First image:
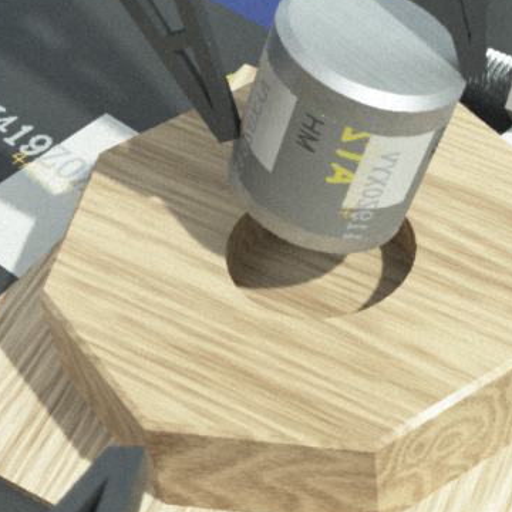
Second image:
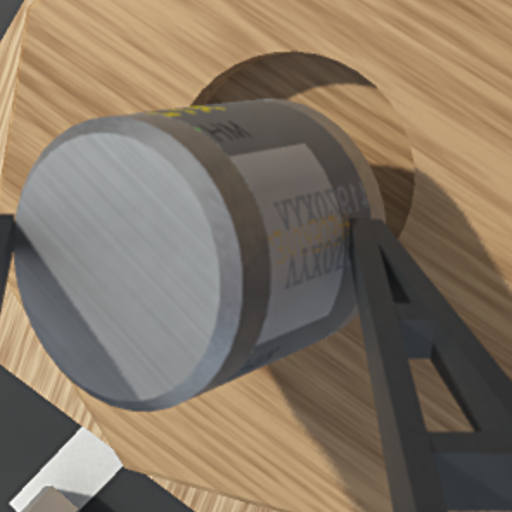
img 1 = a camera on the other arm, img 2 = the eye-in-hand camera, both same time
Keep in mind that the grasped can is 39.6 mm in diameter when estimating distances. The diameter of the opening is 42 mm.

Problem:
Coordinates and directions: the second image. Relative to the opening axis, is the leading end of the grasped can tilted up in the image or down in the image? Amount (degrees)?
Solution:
Up, 2 deg

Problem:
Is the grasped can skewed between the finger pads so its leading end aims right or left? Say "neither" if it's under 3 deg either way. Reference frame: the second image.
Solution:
Right

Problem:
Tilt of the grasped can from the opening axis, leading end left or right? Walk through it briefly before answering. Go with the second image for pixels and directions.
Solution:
Leading end at [281, 220]
30 mm back along its center line: [166, 252]
If it were straight, that would be at [237, 250]
The difference has a component of 74.6 px left
At about 7.0 px/mm, that's 74.6 / 7.0 = 10.7 mm
Its rear end leans asin(10.7 / 30) = 21° that way, so its leading end points right
Answer: Right

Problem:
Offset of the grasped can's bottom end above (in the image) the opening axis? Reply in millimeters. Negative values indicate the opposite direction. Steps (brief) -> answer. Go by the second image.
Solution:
Leading end at [281, 220], opening at [289, 175]
Gap along the axis ≈ 10.2 mm
Pushed straight in, it lands at [293, 212]
Its miss has a component of 36.9 px down in the image
Scale that way ≈ 5.87 px/mm
Offset = 36.9 / 5.87 = 6.3 mm
Answer: -6.3

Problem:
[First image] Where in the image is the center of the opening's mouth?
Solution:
[321, 248]

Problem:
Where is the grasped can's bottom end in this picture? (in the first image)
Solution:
[314, 194]

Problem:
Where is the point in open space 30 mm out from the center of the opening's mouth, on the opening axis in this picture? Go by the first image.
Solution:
[310, 142]

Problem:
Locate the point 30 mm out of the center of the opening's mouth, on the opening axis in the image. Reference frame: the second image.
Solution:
[249, 195]

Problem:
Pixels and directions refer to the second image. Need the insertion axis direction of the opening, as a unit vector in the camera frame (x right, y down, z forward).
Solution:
[0.26, -0.07, 0.96]

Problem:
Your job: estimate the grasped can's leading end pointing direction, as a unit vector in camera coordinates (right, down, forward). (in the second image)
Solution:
[0.59, -0.09, 0.80]

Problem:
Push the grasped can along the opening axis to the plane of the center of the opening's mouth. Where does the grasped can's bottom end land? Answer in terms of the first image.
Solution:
[317, 228]
